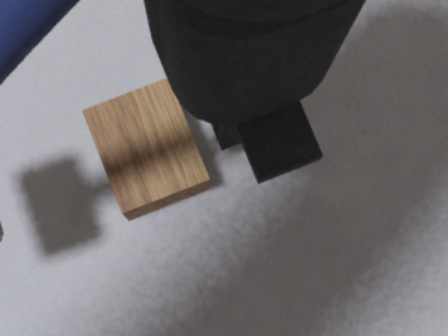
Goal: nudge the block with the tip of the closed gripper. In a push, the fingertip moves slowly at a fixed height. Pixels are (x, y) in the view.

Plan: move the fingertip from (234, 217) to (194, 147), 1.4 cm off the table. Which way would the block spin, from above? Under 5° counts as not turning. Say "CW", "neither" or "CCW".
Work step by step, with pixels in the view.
In the view, it goes mostly up.
The center of mass is at (148, 151).
The push's line passes right of the center of mass.
Pushing up, right of the center of mass, turns it counterclockwise.
Answer: CCW
